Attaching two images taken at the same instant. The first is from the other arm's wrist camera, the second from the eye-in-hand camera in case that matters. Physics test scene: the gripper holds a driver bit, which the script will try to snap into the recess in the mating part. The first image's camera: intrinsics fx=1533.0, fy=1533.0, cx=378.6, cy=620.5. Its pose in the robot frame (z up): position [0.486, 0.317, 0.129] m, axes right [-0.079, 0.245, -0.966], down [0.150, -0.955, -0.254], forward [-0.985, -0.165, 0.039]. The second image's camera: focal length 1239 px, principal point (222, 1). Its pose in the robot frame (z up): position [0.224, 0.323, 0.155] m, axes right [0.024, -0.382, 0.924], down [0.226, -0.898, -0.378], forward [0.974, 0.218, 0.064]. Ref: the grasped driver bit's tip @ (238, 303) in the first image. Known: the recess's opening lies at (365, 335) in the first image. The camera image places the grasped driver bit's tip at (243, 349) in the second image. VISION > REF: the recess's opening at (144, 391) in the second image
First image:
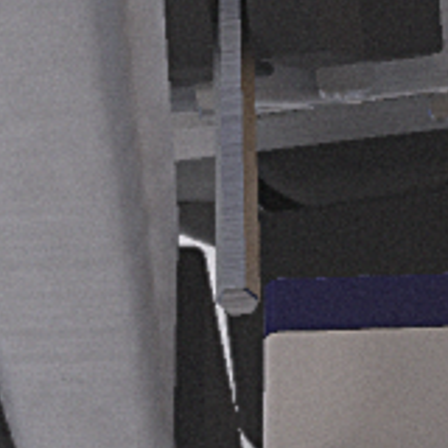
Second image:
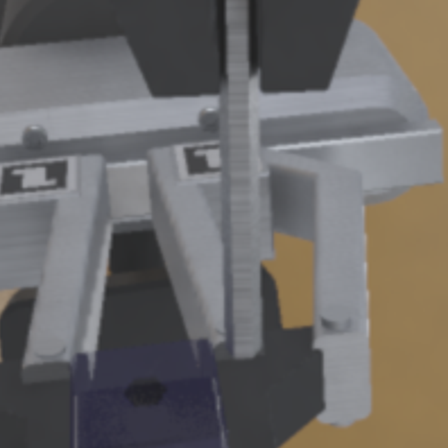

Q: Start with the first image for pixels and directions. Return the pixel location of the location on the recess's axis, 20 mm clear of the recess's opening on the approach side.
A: (359, 161)

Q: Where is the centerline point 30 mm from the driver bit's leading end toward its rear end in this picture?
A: (234, 57)

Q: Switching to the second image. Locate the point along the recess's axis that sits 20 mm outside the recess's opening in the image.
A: (129, 232)

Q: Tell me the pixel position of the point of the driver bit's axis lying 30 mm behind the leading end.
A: (238, 96)

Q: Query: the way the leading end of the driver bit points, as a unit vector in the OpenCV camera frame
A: [0.02, 0.91, 0.42]

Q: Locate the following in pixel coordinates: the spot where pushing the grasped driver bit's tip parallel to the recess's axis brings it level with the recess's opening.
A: (244, 376)

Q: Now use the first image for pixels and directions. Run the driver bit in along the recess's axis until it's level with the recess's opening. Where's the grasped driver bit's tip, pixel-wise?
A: (237, 336)

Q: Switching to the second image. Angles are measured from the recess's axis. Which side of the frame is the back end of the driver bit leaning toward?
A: Right

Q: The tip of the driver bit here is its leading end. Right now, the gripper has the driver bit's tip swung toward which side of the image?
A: Left

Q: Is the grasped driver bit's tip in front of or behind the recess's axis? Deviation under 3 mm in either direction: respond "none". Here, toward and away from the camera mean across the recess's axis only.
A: none

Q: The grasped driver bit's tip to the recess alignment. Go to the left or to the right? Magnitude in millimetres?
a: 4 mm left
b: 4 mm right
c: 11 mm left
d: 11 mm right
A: c

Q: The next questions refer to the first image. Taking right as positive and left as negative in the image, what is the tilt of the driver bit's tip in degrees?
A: 1.6°
